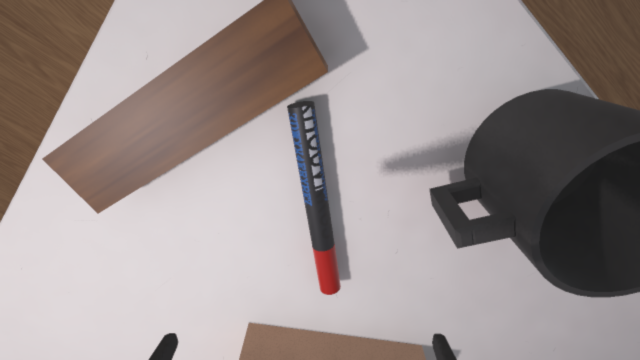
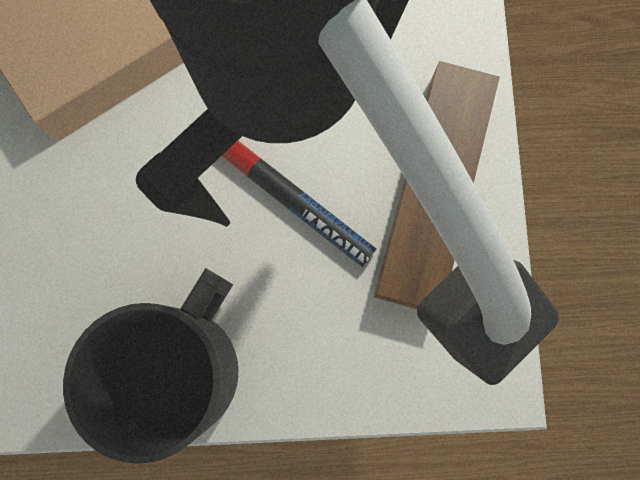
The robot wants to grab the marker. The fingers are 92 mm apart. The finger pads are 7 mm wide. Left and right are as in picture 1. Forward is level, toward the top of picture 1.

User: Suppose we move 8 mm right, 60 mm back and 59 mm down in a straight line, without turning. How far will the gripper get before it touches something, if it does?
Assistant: All the way
